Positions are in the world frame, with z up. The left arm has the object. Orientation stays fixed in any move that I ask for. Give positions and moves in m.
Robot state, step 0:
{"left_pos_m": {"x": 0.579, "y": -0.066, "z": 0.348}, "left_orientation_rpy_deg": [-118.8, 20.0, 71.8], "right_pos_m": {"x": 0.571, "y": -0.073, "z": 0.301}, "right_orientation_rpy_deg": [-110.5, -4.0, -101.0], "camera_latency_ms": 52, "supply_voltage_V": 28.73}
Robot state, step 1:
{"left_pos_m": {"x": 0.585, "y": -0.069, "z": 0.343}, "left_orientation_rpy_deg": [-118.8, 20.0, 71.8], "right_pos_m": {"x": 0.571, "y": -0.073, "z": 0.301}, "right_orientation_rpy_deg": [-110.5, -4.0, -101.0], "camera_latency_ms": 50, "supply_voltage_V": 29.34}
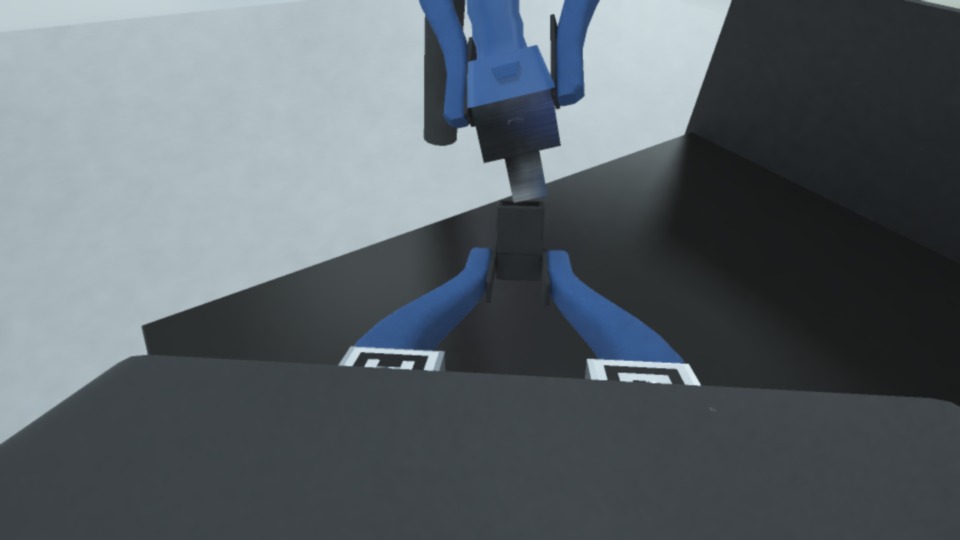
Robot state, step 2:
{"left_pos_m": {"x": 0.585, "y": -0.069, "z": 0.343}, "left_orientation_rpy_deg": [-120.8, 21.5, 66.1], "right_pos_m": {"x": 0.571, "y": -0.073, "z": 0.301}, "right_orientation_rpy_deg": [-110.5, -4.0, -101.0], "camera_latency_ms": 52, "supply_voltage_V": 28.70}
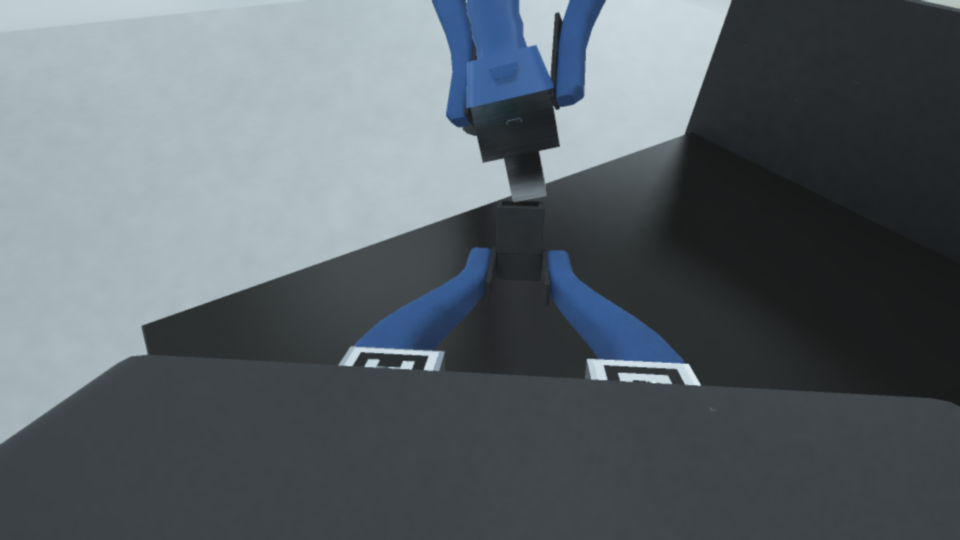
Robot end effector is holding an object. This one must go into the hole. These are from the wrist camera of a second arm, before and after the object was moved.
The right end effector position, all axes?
{"x": 0.571, "y": -0.073, "z": 0.301}

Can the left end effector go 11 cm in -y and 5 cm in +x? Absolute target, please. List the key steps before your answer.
Now at {"x": 0.585, "y": -0.069, "z": 0.343}
Move by {"x": 0.050, "y": -0.110, "z": 0.000}
x: 0.585 + 0.050 = 0.635
y: -0.069 - 0.110 = -0.179
z: 0.343 + 0.000 = 0.343
Answer: {"x": 0.635, "y": -0.179, "z": 0.343}
